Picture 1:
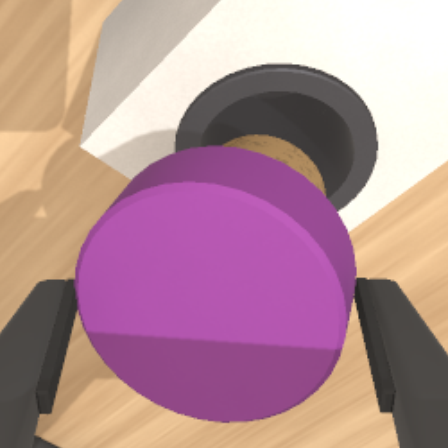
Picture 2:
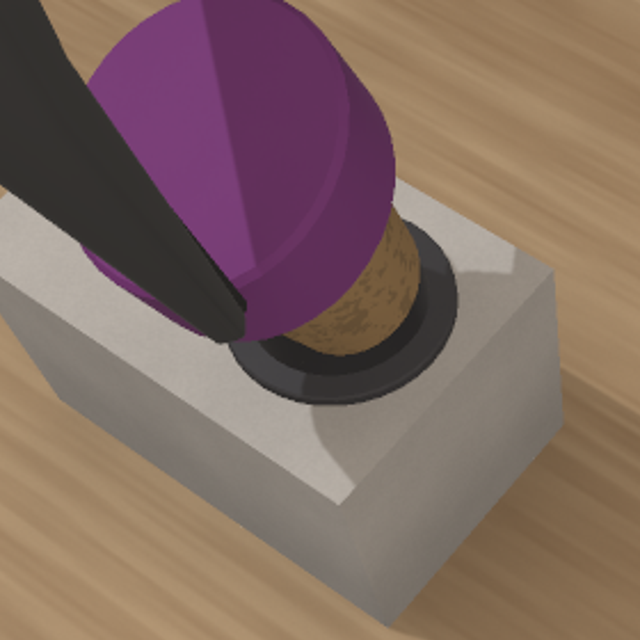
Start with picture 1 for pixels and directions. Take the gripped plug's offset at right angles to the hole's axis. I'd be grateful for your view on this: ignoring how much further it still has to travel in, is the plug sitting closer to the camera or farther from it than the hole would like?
farther
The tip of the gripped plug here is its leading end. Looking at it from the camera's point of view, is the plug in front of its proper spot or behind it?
behind
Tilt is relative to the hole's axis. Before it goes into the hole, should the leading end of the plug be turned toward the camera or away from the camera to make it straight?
toward
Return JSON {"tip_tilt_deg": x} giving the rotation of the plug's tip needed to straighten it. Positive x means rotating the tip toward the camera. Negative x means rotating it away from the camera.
{"tip_tilt_deg": 17}
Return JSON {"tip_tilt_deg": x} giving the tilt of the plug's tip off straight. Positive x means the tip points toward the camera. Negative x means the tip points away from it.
{"tip_tilt_deg": -17}
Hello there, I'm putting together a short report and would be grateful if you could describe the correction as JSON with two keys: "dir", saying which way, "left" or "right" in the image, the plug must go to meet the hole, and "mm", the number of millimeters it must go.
{"dir": "right", "mm": 3.4}
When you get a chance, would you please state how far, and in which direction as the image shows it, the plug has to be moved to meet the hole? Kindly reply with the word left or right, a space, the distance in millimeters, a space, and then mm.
right 3.4 mm
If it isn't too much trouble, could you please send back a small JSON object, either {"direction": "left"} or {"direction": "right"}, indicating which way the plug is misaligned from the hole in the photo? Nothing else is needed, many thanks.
{"direction": "left"}
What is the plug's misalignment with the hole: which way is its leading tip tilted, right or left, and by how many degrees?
Right, 12 degrees
